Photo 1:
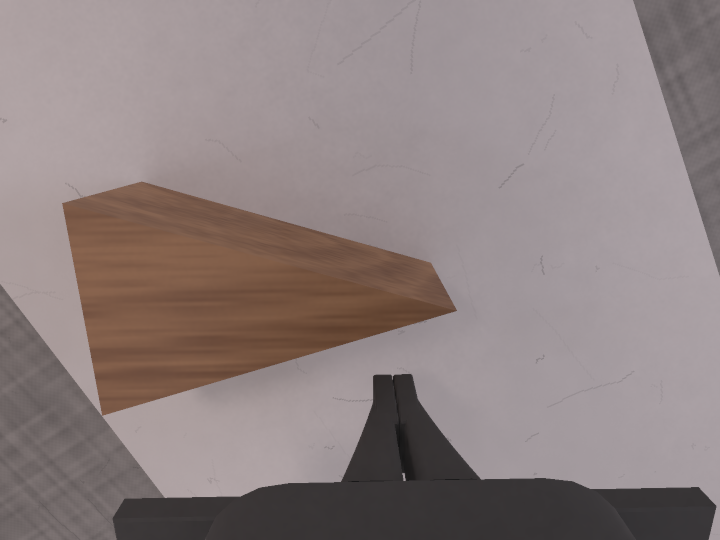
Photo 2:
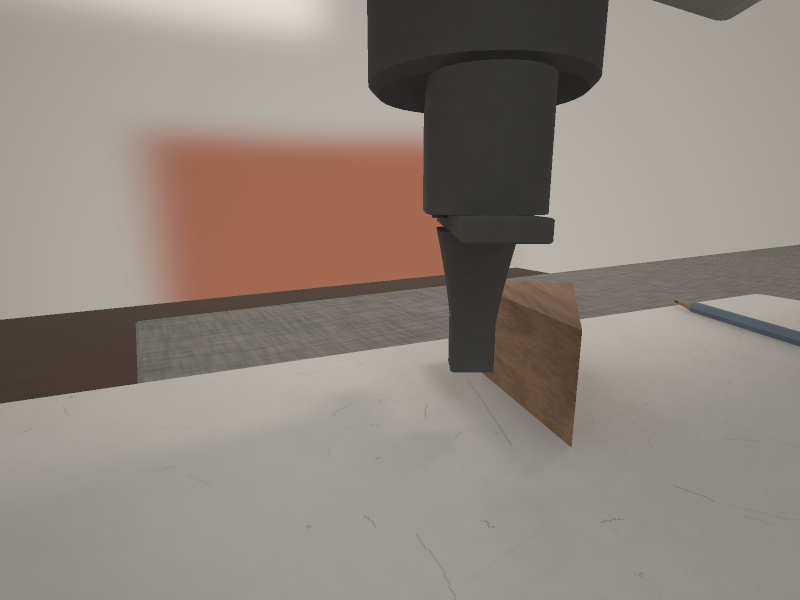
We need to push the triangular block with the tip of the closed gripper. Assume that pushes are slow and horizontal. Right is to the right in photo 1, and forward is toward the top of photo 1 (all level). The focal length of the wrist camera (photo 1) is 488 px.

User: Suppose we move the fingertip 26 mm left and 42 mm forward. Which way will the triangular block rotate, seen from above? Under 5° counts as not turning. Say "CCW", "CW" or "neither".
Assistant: CCW

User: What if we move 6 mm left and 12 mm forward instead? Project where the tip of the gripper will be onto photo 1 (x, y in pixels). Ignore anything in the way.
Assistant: (373, 361)

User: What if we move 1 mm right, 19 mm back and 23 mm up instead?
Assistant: (401, 505)
